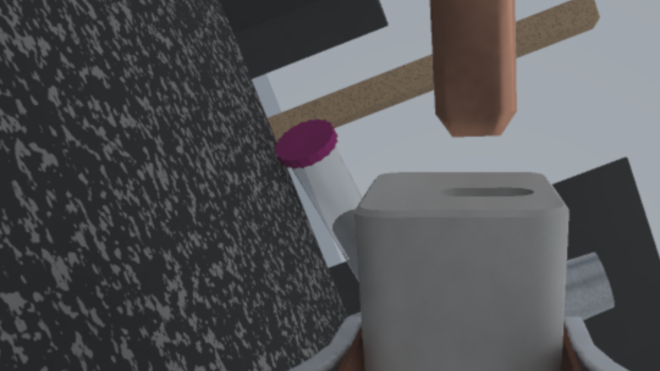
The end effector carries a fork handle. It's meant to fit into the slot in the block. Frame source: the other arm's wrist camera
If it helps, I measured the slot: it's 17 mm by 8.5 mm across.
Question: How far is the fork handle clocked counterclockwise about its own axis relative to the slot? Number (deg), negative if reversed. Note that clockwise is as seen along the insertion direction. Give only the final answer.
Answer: -9
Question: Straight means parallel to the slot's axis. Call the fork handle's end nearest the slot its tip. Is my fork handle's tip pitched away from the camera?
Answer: No.
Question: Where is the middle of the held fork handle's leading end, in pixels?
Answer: [476, 136]
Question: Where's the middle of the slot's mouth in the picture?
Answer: [486, 191]
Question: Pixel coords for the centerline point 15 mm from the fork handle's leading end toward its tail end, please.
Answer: [473, 44]
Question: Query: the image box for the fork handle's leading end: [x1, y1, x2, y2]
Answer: [452, 135, 500, 137]
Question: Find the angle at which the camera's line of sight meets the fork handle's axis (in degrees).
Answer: 89 degrees
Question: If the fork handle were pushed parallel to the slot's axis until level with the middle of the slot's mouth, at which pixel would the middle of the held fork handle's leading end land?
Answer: [476, 189]
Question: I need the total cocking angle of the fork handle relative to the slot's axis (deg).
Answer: 6 degrees
